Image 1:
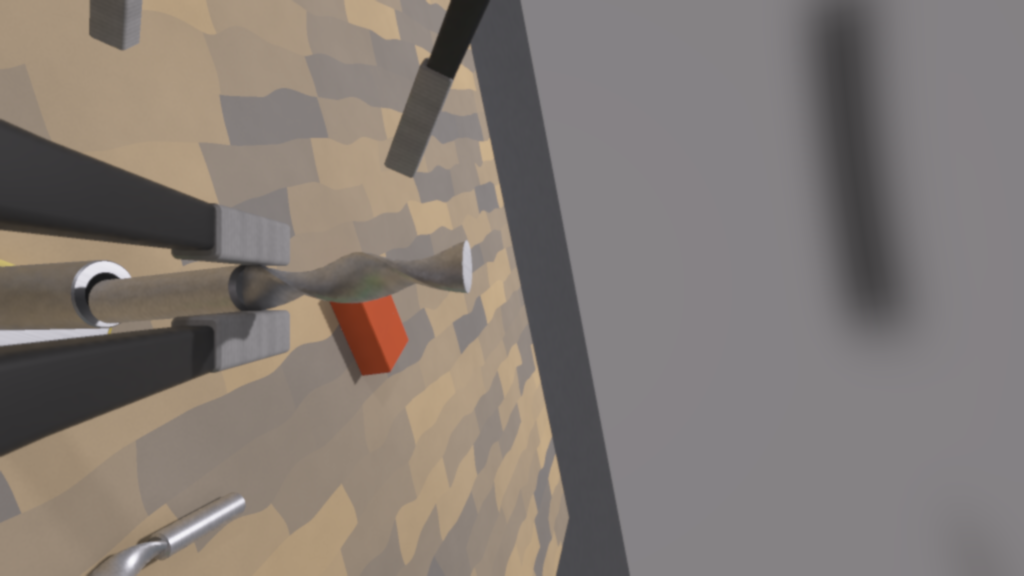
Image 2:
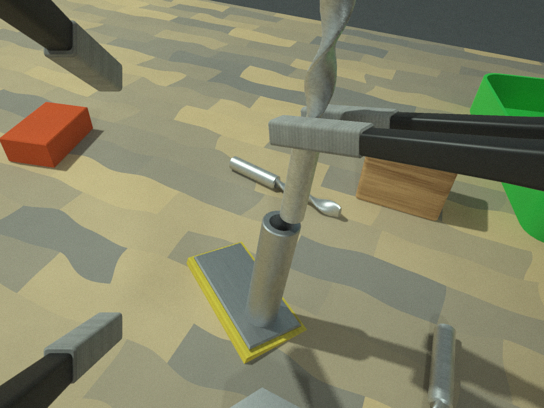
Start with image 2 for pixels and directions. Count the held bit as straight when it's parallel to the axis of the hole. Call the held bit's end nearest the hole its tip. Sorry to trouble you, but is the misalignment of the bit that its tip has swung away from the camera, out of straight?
Yes
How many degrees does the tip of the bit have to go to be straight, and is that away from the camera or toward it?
2°, toward the camera
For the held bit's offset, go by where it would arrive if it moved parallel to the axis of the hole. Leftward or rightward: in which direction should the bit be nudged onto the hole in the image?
Leftward
